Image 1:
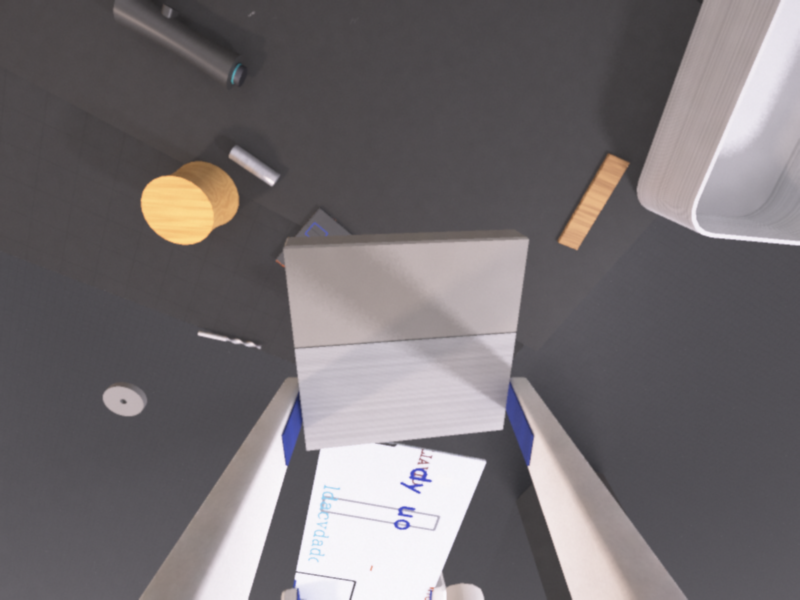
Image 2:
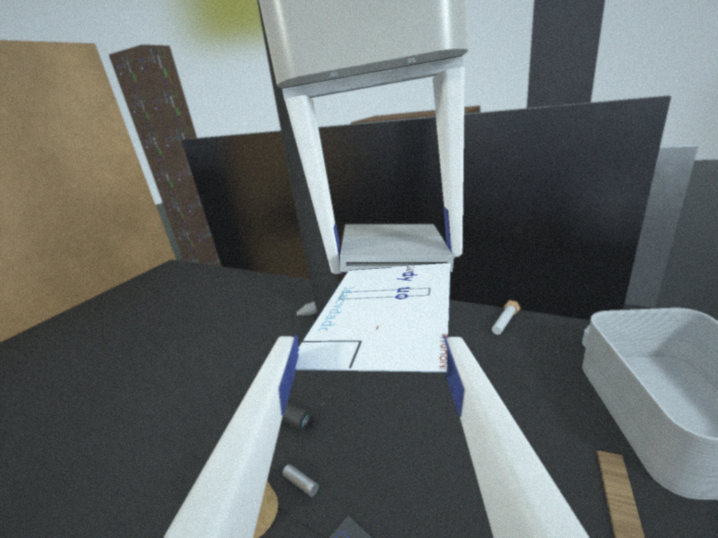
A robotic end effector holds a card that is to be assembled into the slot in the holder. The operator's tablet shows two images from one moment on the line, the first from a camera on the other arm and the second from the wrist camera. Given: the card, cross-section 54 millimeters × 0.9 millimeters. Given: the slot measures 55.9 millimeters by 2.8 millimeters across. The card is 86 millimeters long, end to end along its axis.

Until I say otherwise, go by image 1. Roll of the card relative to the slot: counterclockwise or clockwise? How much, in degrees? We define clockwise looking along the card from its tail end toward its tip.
9° counterclockwise
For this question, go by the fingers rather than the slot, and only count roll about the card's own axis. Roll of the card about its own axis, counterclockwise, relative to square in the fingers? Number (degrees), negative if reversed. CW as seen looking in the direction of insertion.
+10
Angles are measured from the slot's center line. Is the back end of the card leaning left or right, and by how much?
Left, 13°
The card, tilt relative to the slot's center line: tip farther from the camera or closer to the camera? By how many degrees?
1° farther
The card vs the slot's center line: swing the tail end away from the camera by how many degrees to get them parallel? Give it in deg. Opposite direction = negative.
+1
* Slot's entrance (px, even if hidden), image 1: (405, 429)
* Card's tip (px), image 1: (406, 445)
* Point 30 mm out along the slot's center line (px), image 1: (404, 496)
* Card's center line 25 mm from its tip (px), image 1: (390, 500)
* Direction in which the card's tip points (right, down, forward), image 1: [0.23, -0.90, -0.38]
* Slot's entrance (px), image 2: (396, 264)
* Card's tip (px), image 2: (397, 267)
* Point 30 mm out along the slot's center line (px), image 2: (401, 287)
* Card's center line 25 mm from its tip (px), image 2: (390, 287)
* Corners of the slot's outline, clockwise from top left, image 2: (345, 261), (447, 261), (447, 266), (345, 266)
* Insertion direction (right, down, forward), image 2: [0.01, -0.39, 0.92]
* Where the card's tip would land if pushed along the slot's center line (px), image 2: (396, 263)
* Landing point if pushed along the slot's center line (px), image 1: (406, 431)
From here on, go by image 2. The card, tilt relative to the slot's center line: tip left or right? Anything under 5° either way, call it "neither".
Right
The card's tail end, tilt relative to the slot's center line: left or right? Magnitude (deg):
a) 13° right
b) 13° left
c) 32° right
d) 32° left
b
